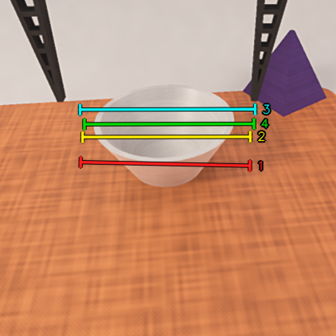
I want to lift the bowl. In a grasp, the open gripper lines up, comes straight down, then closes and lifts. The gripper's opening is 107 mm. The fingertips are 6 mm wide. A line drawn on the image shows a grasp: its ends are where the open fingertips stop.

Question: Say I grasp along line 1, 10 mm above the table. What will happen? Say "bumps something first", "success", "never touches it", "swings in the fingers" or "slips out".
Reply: success
